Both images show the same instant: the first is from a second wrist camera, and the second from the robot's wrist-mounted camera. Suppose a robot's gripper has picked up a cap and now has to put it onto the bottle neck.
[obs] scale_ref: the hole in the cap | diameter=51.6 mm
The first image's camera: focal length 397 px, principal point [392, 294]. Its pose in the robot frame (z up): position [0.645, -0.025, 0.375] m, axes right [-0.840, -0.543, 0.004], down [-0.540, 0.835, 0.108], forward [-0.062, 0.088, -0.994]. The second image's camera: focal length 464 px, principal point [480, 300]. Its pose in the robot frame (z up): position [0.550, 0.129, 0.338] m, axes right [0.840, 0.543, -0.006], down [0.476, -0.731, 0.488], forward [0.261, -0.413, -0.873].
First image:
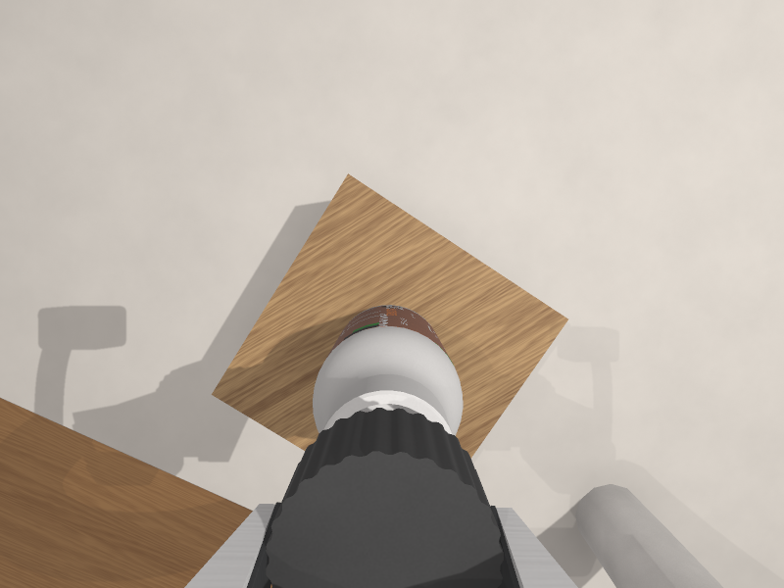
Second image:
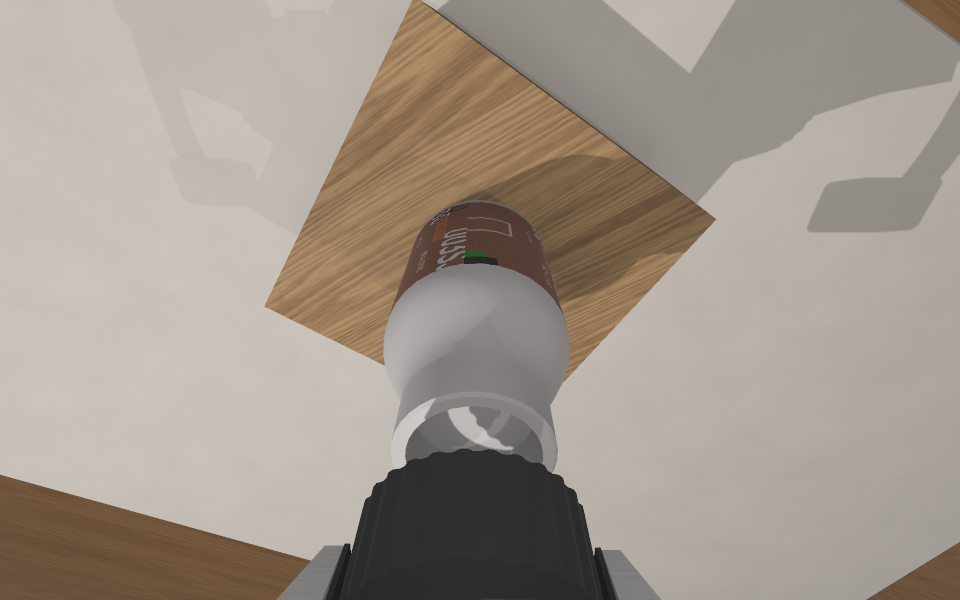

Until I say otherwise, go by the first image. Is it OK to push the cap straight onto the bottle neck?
Yes. It's lined up and straight, so guide it straight on.
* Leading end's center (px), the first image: [386, 498]
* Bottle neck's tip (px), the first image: [387, 458]
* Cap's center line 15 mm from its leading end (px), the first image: [385, 533]
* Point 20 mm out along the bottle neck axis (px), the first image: [386, 493]
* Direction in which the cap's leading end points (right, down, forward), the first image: [0.00, -0.11, 0.99]
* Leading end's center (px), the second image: [473, 528]
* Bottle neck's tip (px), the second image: [474, 458]
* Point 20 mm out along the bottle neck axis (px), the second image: [472, 519]
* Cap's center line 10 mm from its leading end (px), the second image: [472, 567]
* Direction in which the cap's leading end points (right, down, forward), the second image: [0.00, -0.49, 0.87]
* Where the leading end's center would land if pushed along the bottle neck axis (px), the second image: [474, 458]
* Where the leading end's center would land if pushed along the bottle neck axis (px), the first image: [386, 459]
